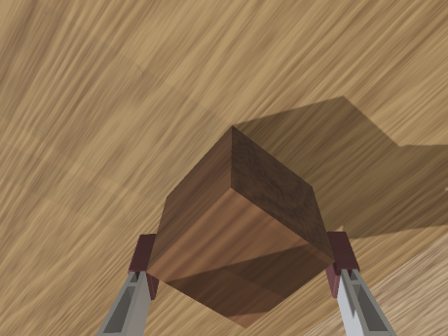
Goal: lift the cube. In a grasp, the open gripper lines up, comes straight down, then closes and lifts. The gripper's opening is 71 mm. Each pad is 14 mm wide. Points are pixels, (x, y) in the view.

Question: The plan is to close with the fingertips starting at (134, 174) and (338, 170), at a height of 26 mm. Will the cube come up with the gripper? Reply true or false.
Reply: false
